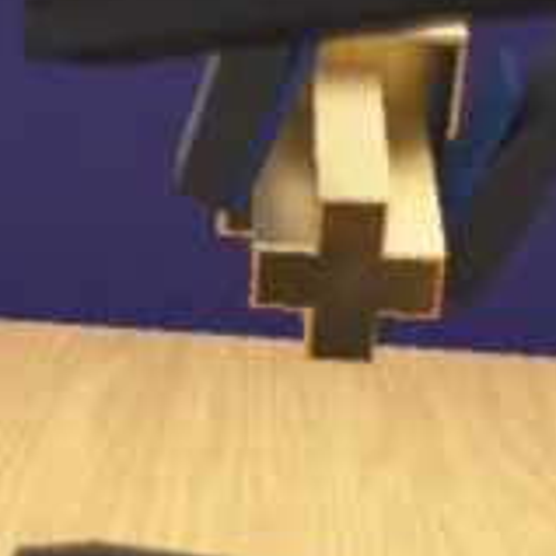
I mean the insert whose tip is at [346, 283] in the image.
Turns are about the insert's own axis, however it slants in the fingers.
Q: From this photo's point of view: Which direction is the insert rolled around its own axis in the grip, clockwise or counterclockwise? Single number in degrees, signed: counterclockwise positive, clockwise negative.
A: +19.6
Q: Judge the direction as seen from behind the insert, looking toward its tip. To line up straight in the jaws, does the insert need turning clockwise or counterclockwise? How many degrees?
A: Counterclockwise, 19.6°
